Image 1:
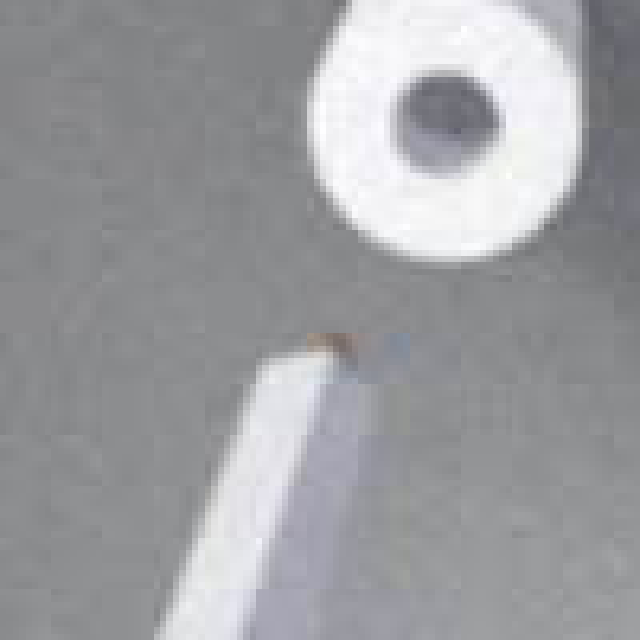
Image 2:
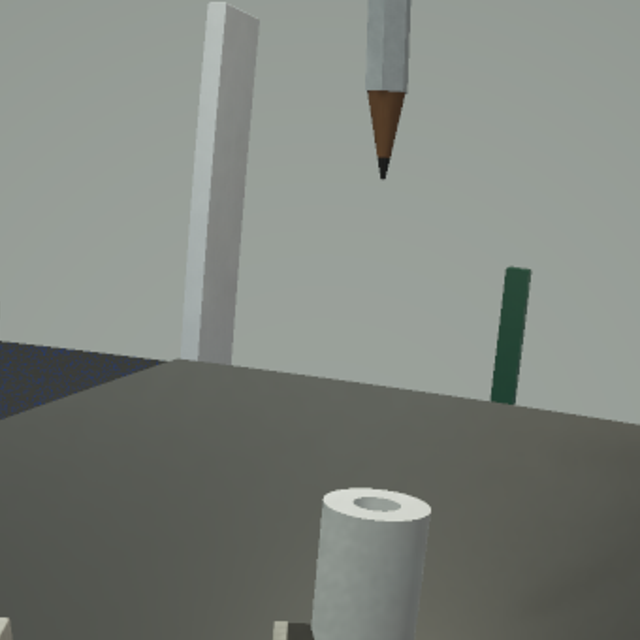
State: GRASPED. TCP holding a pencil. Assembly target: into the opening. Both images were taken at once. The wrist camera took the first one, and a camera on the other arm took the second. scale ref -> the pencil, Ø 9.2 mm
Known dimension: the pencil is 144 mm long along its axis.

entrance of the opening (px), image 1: (445, 125)
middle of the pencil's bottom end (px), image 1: (336, 338)
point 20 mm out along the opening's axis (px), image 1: (435, 167)
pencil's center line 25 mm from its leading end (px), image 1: (303, 442)
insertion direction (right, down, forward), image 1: [-0.02, -0.34, 0.94]
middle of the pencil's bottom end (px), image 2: (383, 179)
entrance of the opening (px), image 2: (377, 504)
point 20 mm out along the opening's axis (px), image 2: (386, 414)
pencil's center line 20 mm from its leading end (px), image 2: (386, 84)
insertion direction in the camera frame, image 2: [-0.09, 0.95, 0.29]
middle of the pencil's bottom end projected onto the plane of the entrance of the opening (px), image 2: (351, 498)
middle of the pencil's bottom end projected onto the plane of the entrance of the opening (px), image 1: (391, 163)
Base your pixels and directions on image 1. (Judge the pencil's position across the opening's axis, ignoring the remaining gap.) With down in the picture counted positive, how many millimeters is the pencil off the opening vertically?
3.4 mm
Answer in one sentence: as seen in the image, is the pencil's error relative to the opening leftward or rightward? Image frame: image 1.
Its error is leftward.
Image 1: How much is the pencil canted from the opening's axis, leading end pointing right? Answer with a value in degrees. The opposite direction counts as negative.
1
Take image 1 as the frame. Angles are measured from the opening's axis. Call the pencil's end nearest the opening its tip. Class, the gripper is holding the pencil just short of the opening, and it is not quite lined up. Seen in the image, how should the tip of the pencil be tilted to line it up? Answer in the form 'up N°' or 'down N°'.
down 3°
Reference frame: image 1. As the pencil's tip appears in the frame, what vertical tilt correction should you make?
Tip tilted down
